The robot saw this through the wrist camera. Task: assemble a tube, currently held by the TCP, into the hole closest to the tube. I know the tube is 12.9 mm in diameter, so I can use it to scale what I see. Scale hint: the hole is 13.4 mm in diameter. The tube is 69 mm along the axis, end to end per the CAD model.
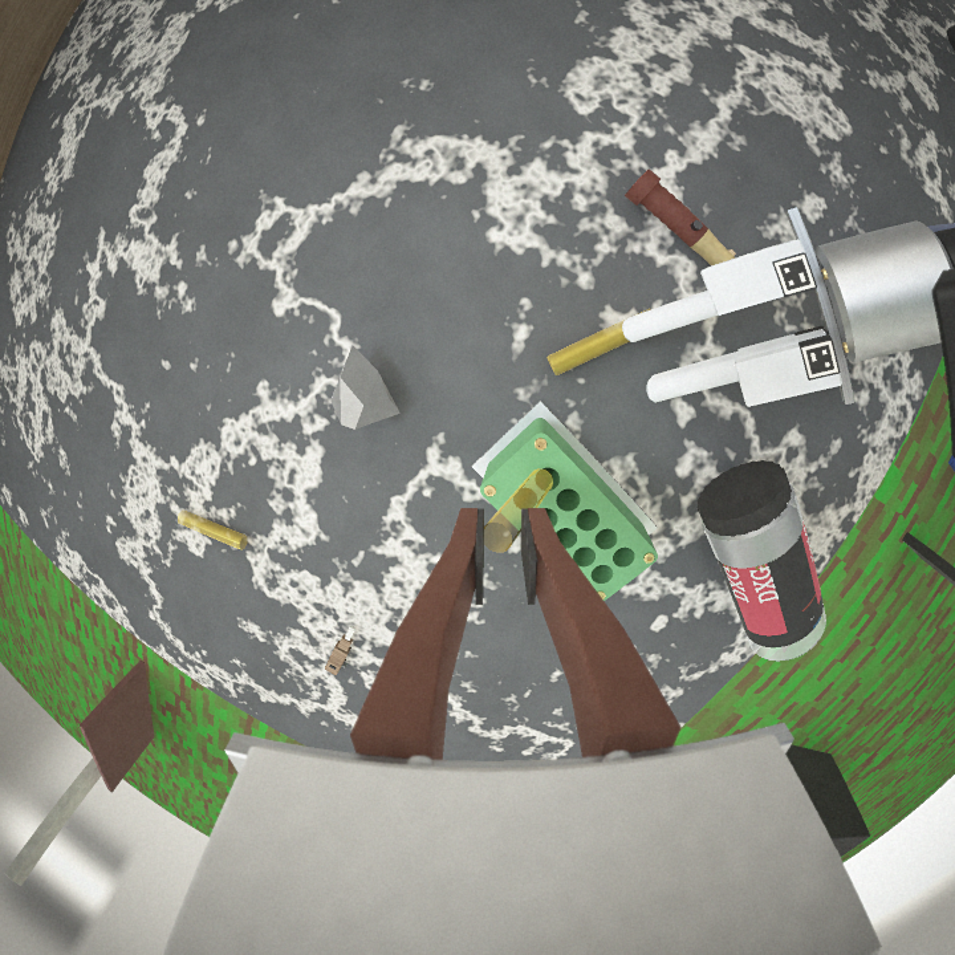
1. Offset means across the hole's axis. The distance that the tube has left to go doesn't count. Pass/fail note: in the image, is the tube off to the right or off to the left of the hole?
Off to the left
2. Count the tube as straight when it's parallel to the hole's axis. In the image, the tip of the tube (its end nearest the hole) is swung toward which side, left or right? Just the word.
right
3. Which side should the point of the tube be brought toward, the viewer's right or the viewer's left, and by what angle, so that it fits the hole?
The viewer's left, 15°
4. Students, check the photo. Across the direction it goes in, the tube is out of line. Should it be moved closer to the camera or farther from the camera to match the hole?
Farther
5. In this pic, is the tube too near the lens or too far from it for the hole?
Too near
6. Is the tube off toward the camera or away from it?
toward
